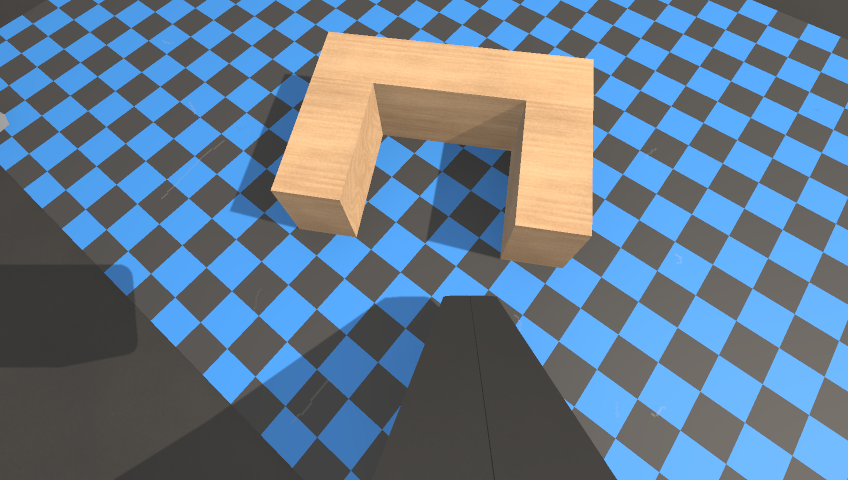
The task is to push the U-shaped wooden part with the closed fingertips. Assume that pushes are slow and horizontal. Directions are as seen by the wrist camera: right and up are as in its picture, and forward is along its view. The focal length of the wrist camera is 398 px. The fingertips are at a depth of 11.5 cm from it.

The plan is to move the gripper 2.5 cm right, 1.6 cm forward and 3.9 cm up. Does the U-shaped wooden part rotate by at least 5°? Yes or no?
Yes

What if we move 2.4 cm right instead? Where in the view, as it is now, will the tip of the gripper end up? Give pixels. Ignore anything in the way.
[550, 306]

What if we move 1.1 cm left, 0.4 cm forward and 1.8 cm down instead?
[430, 365]
